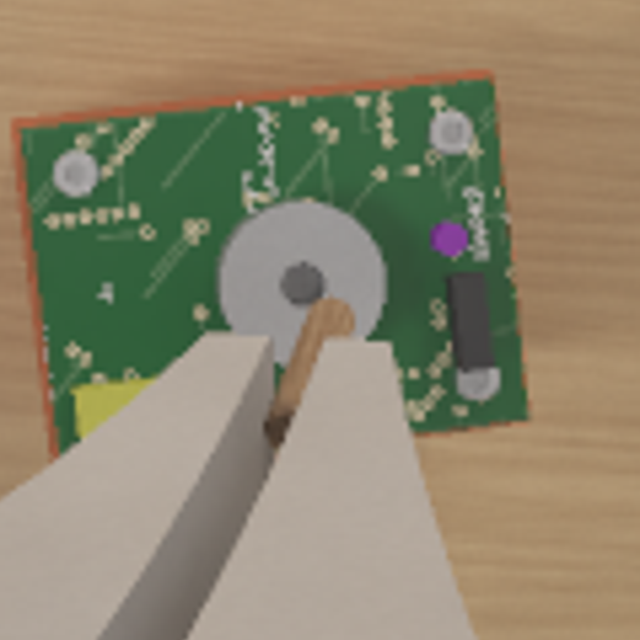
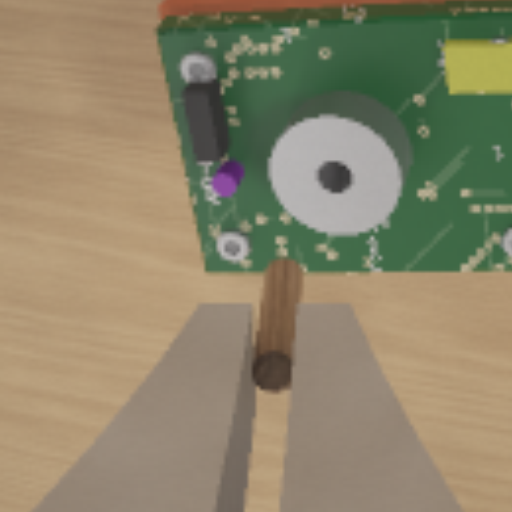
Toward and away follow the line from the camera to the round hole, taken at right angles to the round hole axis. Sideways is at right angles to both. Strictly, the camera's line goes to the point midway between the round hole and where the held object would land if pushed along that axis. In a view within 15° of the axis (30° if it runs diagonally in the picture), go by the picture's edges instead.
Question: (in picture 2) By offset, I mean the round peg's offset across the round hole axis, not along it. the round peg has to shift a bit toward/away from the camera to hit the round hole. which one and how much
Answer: away, 1.2 mm

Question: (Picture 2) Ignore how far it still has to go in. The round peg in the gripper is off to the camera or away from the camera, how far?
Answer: To the camera, 1.2 mm.

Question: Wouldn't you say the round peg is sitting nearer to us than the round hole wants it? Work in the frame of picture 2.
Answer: Yes

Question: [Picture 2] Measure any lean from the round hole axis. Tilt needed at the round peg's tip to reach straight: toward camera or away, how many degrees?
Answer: Toward, 17°

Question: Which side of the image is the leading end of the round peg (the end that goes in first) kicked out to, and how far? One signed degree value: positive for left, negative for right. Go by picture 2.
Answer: 6°

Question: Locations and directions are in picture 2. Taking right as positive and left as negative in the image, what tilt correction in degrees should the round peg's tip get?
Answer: 6°
